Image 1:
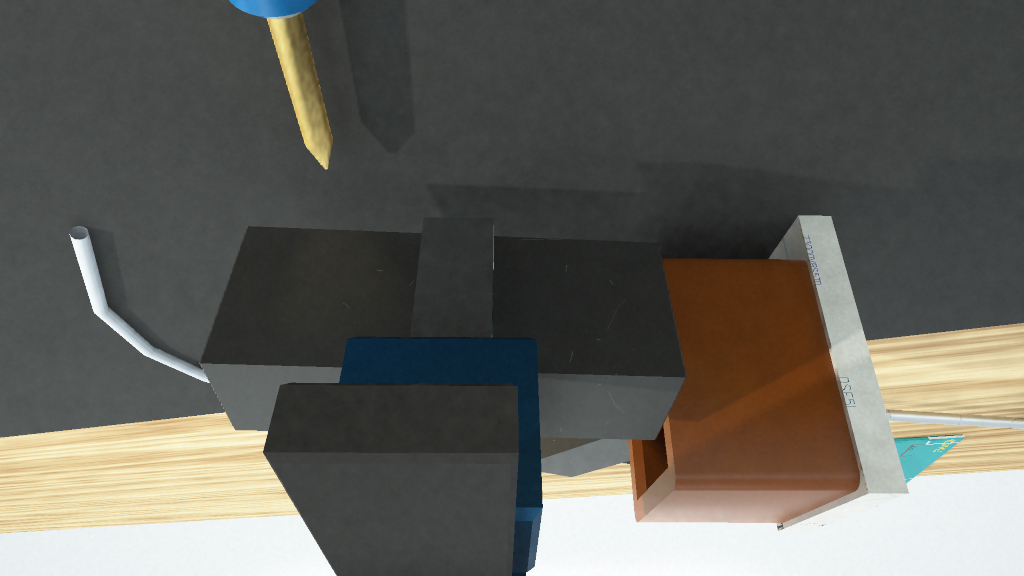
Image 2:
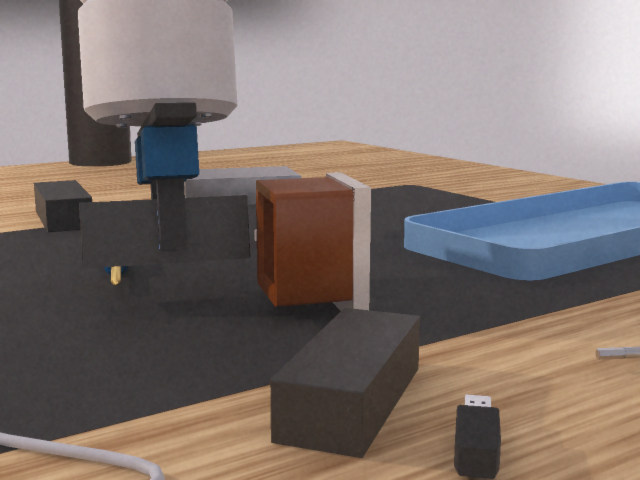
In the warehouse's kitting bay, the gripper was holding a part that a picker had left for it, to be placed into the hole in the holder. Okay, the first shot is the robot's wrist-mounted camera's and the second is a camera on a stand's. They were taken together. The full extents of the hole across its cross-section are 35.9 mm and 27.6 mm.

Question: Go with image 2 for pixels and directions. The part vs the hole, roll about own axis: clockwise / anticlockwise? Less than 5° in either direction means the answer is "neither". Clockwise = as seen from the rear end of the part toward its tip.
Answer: Anticlockwise
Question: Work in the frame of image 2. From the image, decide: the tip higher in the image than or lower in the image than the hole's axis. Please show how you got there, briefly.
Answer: Tip at (245, 226), hole at (265, 241)
Gap along the axis ≈ 2.9 mm
Pushed straight in, it lands at (252, 226)
Its miss has a component of 16.2 px toward the top of the picture
Scale that way ≈ 2.19 px/mm
Offset = 16.2 / 2.19 = 7.4 mm
=> Higher
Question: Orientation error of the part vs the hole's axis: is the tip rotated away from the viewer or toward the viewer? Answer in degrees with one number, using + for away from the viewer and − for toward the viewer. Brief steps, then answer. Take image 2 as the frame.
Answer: If it were straight, the part would be seen about 79° from end-on
It's seen about 82° from end-on
Its rear end leans 82 - 79 = 3° away from the viewer, so its tip points toward the viewer
=> -3
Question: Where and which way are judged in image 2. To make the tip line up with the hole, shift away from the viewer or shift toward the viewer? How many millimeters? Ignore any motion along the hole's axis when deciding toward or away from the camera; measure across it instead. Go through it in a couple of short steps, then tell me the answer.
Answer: Image 2: tip at (245, 226), hole at (265, 241)
Image 1: tip at (658, 340), hole at (641, 394)
Let g be the gap along the axis, d the offset away from image 2's camera, and s the offset downward in image 2
s ≈ -7.4 mm
In image 2 it looks 9.0 mm out along the axis: 0.98 g + 0.2 d = 9.0
In image 1 it looks -9.8 mm across the axis (down is positive): -0.54 d - 0.84 s = -9.8
Solving: g = 3.1 mm, d = 29.7 mm
=> Toward, 29.7 mm
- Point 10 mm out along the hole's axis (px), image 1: (597, 394)
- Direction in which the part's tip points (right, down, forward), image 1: [1.00, 0.04, 0.06]
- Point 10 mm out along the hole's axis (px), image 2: (243, 242)
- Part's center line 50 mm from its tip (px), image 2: (137, 232)
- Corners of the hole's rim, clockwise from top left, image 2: (258, 195), (272, 207), (273, 289), (259, 272)
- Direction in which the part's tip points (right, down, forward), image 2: [0.97, -0.06, 0.22]
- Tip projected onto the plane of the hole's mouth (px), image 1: (674, 340)
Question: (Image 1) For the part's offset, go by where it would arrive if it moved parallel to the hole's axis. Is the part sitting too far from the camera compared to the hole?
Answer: No
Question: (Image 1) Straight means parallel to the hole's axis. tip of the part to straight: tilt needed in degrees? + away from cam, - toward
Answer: -2°
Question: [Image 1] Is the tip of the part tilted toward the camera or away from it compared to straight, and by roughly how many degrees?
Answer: Away from the camera, 2°
